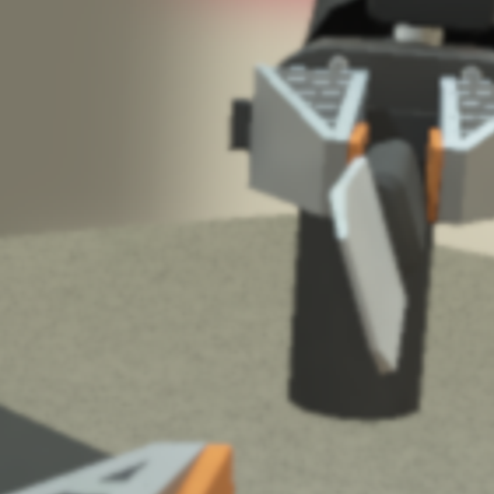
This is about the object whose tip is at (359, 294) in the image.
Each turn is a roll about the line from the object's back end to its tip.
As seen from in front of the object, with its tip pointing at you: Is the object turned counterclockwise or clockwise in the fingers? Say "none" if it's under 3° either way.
Counterclockwise
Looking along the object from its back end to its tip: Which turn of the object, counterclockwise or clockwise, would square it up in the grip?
Counterclockwise
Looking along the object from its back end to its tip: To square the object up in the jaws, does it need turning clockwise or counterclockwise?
Counterclockwise
